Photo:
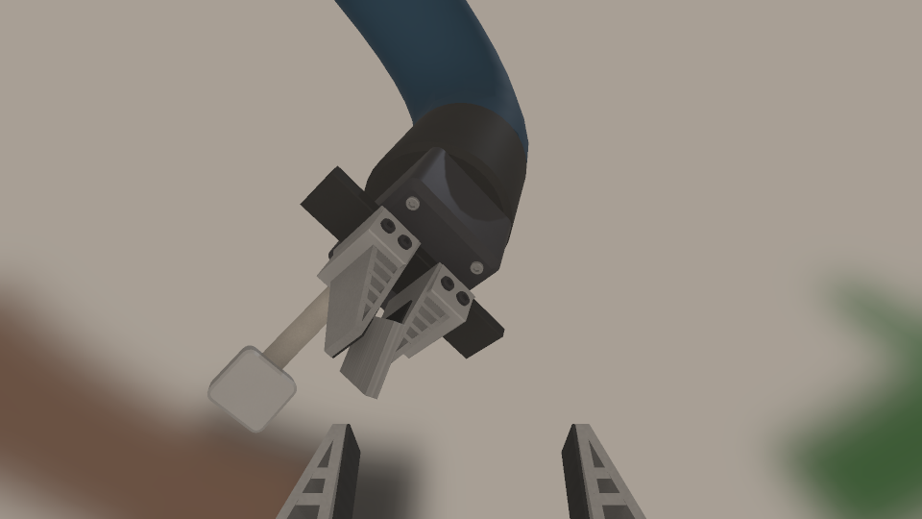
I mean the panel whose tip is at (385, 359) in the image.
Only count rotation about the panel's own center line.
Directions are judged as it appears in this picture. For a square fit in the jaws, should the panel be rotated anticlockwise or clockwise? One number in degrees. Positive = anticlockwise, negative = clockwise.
-20

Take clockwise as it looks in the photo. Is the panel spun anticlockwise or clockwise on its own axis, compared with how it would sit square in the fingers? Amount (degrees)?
Anticlockwise, 20°
